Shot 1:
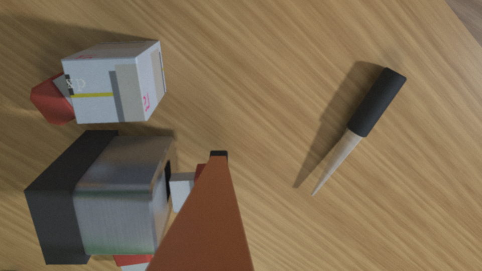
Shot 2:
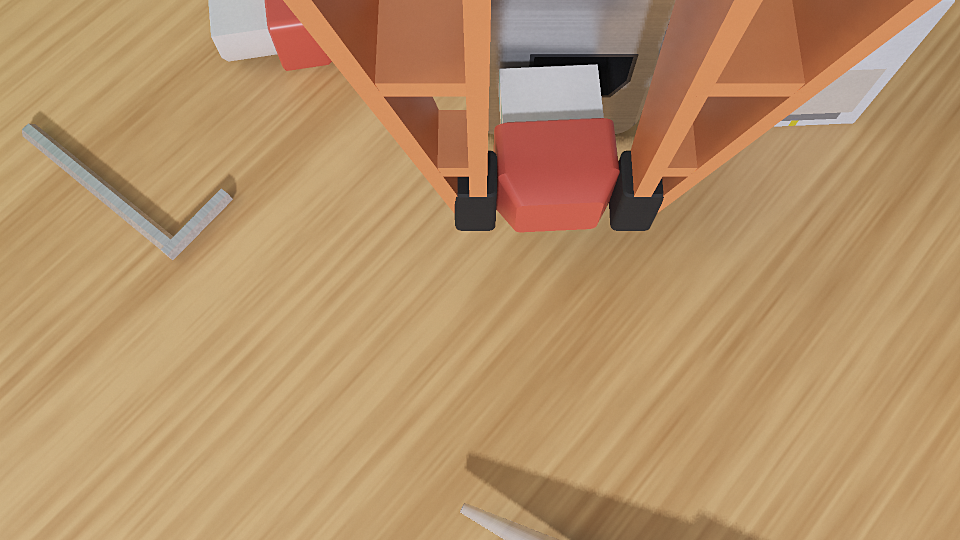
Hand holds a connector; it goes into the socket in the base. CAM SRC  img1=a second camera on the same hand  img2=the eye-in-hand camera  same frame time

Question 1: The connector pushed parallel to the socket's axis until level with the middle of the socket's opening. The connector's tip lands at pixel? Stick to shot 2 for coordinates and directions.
(545, 76)
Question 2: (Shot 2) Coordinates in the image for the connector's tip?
(545, 85)
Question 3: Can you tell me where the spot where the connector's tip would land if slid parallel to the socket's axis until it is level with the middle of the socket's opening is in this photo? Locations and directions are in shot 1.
(169, 190)
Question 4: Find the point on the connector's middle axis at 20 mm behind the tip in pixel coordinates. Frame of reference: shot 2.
(553, 167)
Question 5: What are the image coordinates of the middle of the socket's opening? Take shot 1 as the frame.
(168, 178)
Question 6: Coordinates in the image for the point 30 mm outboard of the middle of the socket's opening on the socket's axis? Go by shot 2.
(585, 201)
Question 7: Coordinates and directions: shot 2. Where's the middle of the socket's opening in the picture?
(579, 76)
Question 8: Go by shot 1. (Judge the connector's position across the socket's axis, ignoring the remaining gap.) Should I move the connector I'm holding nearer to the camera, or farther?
I should move it nearer.
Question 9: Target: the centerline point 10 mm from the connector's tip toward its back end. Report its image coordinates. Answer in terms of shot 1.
(190, 189)
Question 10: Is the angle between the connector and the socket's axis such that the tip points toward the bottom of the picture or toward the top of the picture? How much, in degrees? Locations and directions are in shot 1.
3° down
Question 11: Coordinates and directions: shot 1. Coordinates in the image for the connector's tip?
(173, 190)
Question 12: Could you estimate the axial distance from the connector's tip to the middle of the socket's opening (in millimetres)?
2
